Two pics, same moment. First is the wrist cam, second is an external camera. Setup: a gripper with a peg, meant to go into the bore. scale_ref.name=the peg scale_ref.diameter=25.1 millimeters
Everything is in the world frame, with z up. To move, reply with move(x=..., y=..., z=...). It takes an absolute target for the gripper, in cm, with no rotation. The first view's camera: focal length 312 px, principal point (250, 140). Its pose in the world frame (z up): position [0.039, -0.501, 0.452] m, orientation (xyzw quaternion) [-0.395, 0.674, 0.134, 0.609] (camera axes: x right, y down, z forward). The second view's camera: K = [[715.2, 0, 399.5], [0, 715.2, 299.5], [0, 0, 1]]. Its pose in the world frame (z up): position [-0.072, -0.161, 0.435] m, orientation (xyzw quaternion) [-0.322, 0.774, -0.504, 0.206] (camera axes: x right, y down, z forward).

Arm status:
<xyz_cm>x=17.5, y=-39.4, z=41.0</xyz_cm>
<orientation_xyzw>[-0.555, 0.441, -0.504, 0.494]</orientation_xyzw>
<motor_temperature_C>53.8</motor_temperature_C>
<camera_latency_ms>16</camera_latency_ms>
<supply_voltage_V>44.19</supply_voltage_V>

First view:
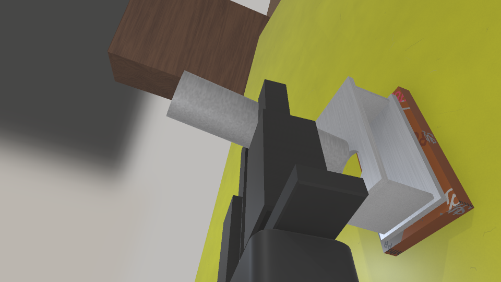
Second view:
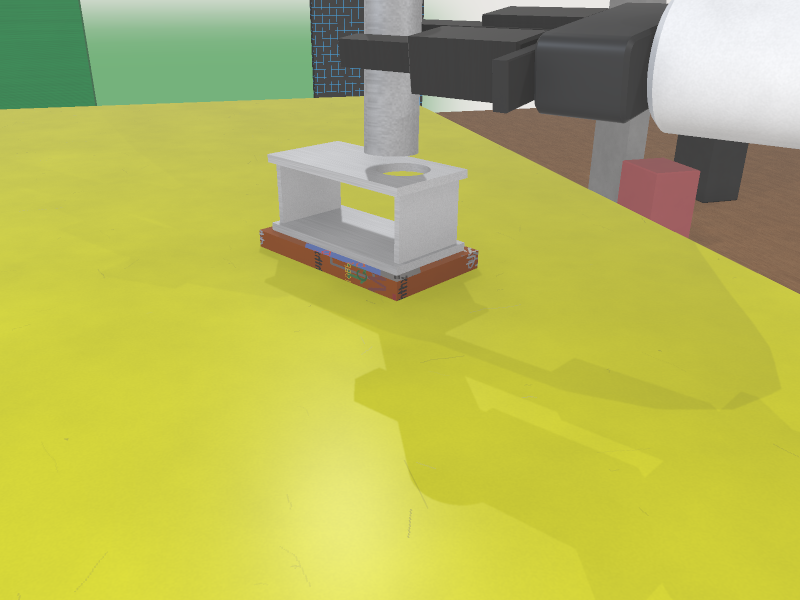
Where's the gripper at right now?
x=17.5, y=-39.4, z=41.0
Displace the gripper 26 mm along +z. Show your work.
Now at x=17.5, y=-39.4, z=41.0
Move by x=0.0, y=0.0, z=2.6
x: 17.5 + 0.0 = 17.5
y: -39.4 + 0.0 = -39.4
z: 41.0 + 2.6 = 43.6
So: move(x=17.5, y=-39.4, z=43.6)
